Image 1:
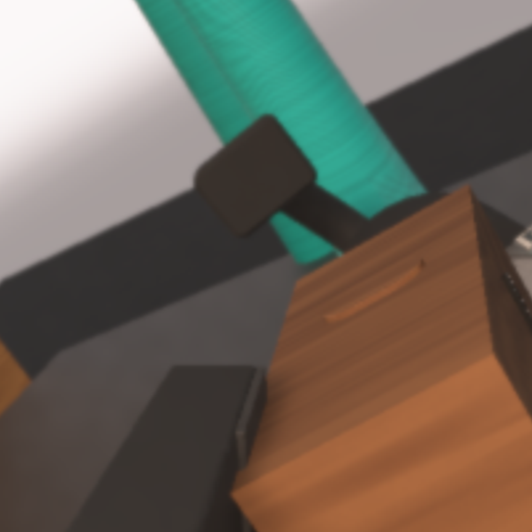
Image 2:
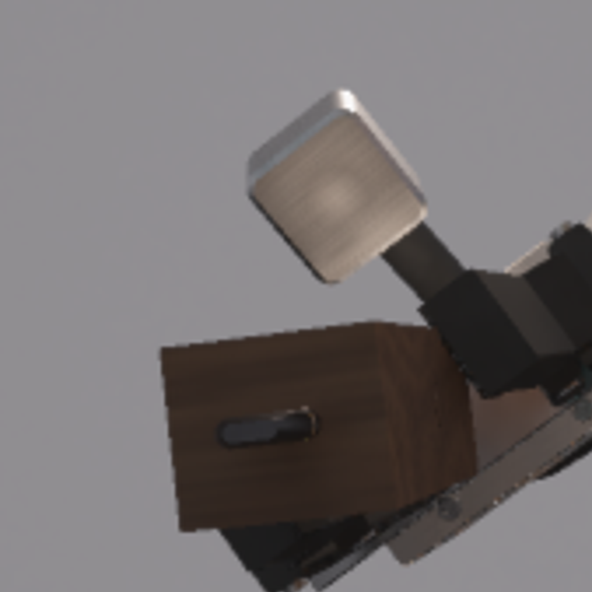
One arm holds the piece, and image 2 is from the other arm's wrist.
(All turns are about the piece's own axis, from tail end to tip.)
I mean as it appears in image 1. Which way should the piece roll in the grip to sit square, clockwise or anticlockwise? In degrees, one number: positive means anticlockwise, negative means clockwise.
-30
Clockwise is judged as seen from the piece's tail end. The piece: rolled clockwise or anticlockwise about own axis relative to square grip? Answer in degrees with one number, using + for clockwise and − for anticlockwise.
-30
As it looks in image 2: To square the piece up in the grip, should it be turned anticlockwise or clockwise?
anticlockwise
